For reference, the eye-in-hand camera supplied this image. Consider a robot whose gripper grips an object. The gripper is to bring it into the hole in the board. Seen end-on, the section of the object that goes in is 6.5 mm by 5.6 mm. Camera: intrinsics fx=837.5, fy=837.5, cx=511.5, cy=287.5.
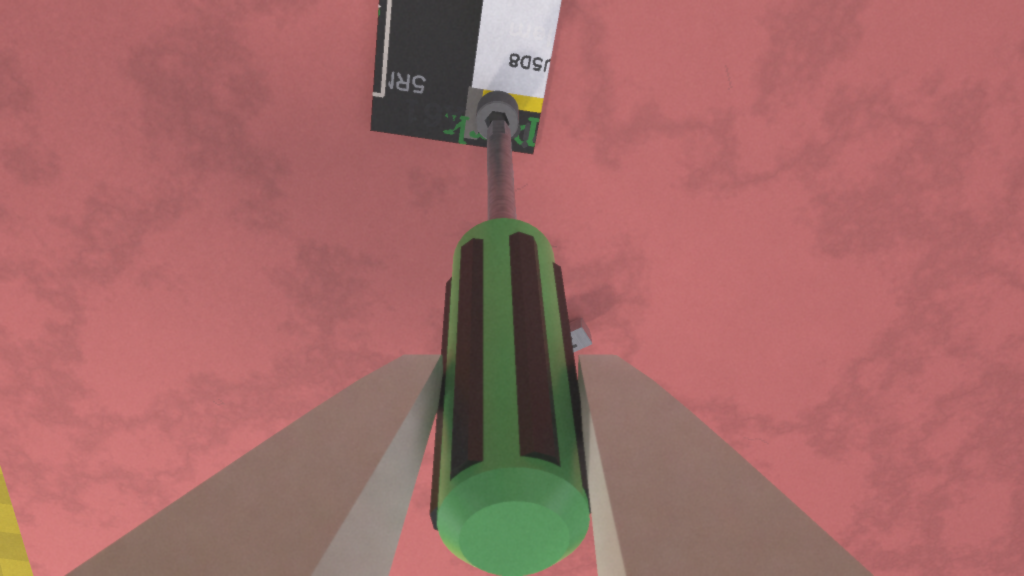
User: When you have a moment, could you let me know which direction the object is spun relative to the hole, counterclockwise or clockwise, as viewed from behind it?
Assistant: Counterclockwise
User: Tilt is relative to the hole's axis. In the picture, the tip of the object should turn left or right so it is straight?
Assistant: right
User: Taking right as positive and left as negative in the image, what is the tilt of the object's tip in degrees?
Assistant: -2°
